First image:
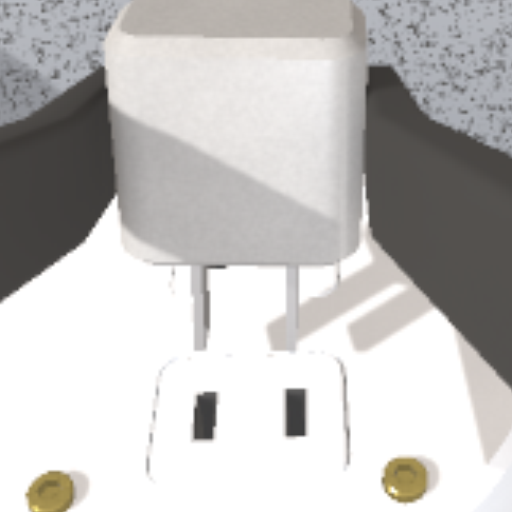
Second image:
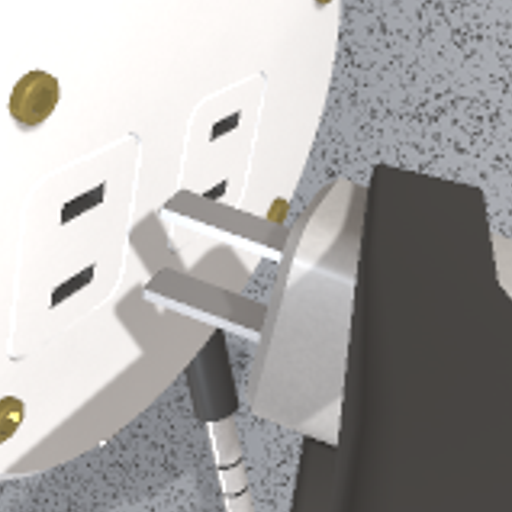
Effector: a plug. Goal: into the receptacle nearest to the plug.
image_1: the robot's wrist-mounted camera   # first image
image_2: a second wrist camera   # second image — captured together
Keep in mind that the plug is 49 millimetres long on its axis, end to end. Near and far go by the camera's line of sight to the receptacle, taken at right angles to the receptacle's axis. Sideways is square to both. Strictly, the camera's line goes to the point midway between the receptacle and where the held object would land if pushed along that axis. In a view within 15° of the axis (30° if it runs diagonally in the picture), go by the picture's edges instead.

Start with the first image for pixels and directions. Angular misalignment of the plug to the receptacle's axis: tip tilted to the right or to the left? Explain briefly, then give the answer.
Tip at (247, 338)
30 mm back along its center line: (243, 153)
If it were straight, that would be at (233, 177)
The difference has a component of 11.5 px to the right
At about 7.96 px/mm, that's 11.5 / 7.96 = 1.4 mm
Its rear end leans asin(1.4 / 30) = 3° that way, so its tip points to the left
Final answer: Left

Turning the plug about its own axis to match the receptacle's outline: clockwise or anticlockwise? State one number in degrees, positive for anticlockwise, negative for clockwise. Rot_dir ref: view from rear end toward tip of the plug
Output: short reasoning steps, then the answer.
Across its tip, its midline runs from (197, 338) to (297, 338)
Matched to the receptacle, that would run from (197, 339) to (297, 337)
So it's rolled about 2° clockwise
Final answer: 2

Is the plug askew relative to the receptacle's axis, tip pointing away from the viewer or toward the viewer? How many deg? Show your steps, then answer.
Tip at (247, 338)
30 mm back along its center line: (243, 153)
If it were straight, that would be at (233, 177)
The difference has a component of 25.2 px away from the viewer
At about 4.99 px/mm, that's 25.2 / 4.99 = 5.1 mm
Its rear end leans asin(5.1 / 30) = 10° that way, so its tip points toward the viewer
Final answer: Toward, 10°

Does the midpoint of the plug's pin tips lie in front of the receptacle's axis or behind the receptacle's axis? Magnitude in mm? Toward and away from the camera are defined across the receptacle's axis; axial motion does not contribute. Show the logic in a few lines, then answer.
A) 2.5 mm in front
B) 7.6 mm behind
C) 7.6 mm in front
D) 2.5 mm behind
The first image: tip at (247, 338), receptacle at (250, 414)
The second image: tip at (160, 242), receptacle at (78, 245)
Let g be the gap along the axis, d the offset away from the first image's camera, and s the offset to the right in the first image
s ≈ 0.5 mm
In the first image it looks 10.3 mm out along the axis: 0.59 g + 0.8 d = 10.3
In the second image it looks 9.0 mm out along the axis: 0.87 g + 0.34 d + 0.36 s = 9.0
Solving: g = 7.2 mm, d = 7.6 mm
Final answer: B
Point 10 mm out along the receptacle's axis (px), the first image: (246, 367)
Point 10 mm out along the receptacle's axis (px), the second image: (141, 276)
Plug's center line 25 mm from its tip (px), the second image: (333, 307)
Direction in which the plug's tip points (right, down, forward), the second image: [-0.94, -0.33, 0.09]
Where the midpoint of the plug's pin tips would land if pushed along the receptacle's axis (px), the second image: (115, 221)
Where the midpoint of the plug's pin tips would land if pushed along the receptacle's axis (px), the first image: (250, 371)

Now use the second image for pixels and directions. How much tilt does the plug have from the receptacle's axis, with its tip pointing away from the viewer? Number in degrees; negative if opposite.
-9
